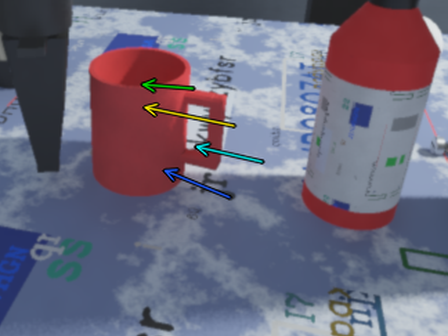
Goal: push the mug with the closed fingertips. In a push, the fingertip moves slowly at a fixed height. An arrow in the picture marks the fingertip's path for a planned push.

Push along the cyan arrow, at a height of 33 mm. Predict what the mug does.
It slides along with almost no turn.
